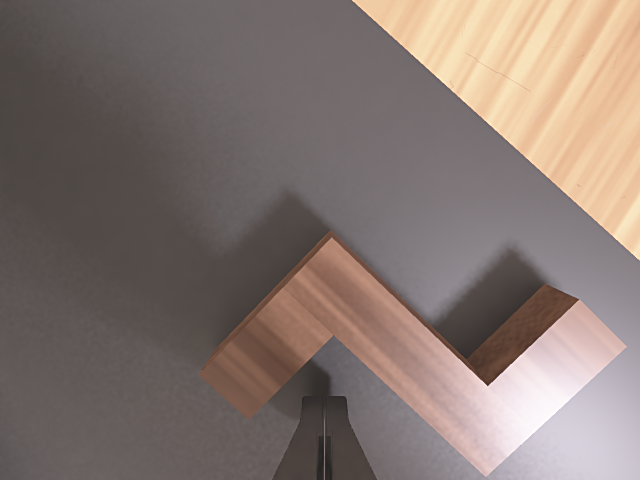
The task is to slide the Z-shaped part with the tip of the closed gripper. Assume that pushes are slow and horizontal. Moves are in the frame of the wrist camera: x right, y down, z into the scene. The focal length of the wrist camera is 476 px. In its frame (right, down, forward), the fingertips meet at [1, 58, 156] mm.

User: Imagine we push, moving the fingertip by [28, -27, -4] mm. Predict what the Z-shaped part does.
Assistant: It slides along with almost no turn.

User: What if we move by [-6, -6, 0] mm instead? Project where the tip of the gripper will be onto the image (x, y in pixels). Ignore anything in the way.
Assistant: [305, 400]

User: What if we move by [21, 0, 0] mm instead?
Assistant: [388, 418]

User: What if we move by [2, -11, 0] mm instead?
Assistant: [331, 385]

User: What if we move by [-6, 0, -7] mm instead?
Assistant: [306, 426]
